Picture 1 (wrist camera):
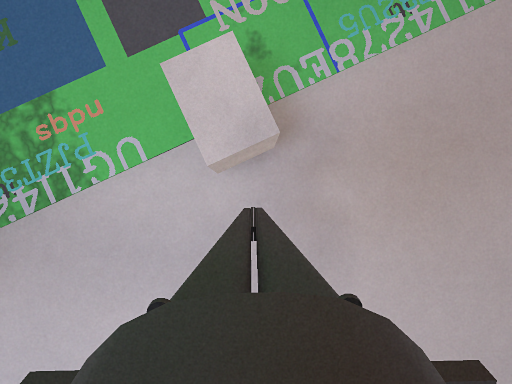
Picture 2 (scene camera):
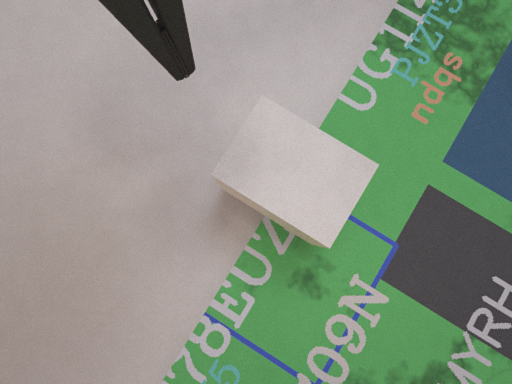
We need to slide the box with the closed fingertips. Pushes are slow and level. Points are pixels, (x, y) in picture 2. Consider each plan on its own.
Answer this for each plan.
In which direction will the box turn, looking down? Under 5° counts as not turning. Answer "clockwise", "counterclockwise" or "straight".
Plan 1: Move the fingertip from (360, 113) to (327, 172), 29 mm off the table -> clockwise
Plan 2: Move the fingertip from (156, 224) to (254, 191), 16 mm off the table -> clockwise
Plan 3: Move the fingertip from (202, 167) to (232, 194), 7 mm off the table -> counterclockwise
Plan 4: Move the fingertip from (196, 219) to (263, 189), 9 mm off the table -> clockwise
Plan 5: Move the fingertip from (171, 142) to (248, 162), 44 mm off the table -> straight
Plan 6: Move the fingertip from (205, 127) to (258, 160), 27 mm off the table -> straight
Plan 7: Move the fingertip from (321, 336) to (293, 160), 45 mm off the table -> counterclockwise
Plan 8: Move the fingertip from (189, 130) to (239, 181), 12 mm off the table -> counterclockwise
